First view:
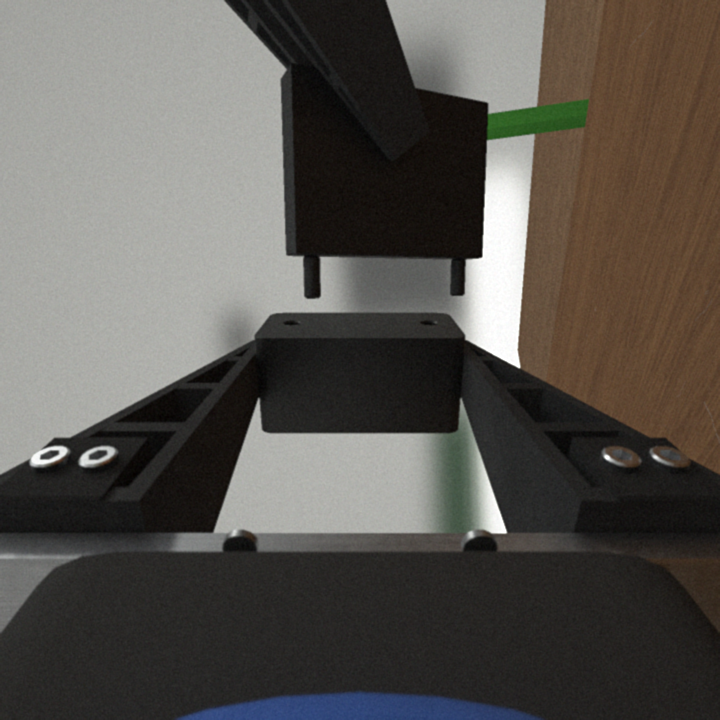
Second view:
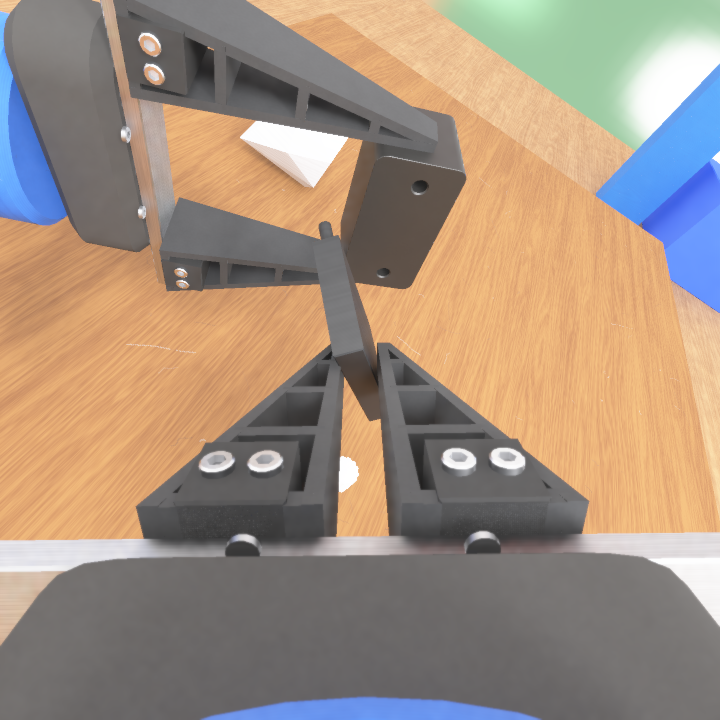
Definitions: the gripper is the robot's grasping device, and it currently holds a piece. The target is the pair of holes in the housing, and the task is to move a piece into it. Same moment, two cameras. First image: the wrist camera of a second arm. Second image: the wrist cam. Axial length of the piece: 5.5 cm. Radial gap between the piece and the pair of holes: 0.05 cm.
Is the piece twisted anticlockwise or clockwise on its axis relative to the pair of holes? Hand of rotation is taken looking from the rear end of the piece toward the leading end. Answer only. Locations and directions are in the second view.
anticlockwise

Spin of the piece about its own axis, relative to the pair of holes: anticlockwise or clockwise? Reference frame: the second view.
anticlockwise

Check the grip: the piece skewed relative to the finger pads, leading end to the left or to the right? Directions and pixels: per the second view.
left

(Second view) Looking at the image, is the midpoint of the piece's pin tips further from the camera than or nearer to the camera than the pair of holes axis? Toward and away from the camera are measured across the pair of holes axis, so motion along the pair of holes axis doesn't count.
further

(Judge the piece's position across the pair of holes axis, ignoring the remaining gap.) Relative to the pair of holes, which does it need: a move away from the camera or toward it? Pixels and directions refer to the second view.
toward

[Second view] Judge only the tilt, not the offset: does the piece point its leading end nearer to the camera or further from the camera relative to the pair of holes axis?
nearer

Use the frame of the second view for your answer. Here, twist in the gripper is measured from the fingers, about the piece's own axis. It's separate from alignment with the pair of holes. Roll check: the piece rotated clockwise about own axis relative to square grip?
no

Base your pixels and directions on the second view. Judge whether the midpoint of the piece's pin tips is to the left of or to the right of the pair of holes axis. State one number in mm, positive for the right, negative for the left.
-24.3

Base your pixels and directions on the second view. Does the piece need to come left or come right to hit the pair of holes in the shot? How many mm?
Right, 24.3 mm

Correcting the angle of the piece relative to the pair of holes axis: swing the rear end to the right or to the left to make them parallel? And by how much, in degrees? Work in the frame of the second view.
left, 10°

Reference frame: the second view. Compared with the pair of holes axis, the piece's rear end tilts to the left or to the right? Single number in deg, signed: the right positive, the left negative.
10
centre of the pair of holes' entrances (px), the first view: [360, 322]
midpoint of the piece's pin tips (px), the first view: [390, 297]
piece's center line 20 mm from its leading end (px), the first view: [390, 225]
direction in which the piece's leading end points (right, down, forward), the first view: [0.01, 0.99, 0.16]
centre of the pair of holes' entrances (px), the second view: [399, 234]
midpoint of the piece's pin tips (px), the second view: [339, 266]
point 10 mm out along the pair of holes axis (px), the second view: [401, 253]
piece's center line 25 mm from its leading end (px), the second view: [351, 318]
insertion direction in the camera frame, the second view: [-0.02, -0.86, 0.50]
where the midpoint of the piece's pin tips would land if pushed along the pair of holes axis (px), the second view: [340, 240]
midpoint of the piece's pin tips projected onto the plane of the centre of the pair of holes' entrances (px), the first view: [389, 342]

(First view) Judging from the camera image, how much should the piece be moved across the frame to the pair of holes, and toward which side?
9.2 mm toward the left

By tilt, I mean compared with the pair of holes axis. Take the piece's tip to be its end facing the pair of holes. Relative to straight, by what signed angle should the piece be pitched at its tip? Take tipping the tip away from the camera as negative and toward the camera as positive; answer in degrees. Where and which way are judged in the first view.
-10°
